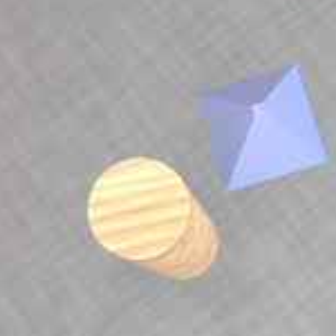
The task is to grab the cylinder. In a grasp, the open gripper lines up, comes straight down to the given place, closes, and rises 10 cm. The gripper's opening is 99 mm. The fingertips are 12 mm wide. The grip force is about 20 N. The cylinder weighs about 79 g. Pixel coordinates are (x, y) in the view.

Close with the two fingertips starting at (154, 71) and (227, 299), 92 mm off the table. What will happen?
A finger catches its edge, and pushes it aside.
